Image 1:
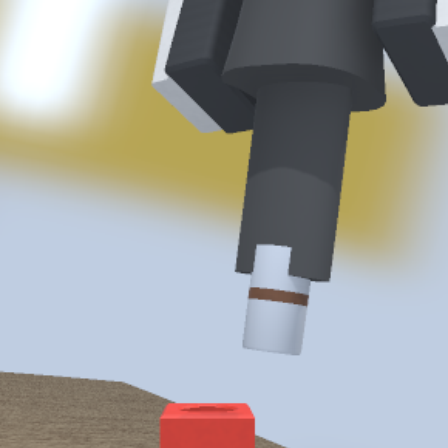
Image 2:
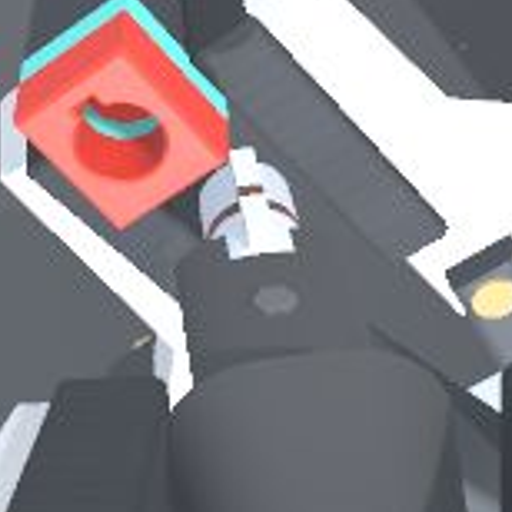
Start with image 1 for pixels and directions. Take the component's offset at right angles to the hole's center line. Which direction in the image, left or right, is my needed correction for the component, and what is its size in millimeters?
Left, 7.2 mm

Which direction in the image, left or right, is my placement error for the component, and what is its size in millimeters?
Right, 7.2 mm

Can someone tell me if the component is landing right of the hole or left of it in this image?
It's landing right of it.

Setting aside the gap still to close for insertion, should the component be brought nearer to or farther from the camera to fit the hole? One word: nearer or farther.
farther

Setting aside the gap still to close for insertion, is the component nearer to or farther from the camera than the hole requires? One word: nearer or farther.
nearer

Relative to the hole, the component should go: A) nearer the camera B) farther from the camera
B

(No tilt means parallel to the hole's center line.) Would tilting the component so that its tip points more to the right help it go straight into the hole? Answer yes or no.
yes
